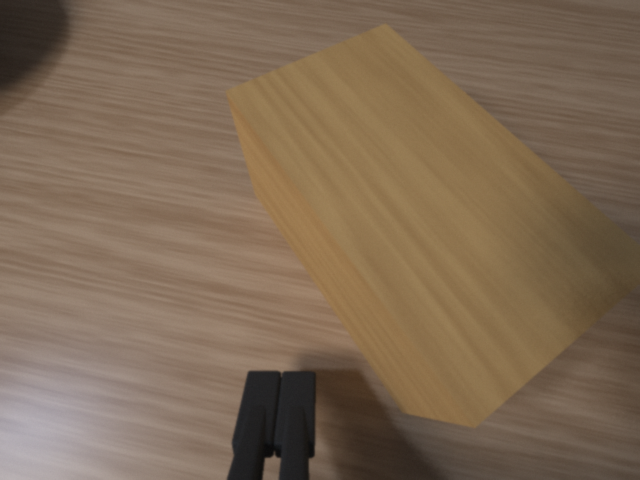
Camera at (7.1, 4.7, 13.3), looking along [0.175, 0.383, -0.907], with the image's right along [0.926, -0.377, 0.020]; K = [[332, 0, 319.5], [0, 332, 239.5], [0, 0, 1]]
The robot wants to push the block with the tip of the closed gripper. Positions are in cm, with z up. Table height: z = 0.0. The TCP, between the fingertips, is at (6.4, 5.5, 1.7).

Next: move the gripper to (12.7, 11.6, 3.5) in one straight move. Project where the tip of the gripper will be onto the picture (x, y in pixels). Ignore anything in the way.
(382, 146)

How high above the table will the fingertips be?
3.5 cm

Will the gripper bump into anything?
Yes.

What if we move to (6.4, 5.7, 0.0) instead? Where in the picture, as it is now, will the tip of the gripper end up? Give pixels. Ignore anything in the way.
(284, 374)

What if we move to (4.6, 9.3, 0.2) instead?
(211, 302)

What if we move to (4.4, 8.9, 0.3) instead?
(210, 313)

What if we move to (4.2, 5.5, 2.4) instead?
(211, 406)

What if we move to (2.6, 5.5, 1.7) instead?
(165, 427)

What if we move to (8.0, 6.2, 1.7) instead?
(321, 338)

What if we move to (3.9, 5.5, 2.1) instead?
(202, 410)
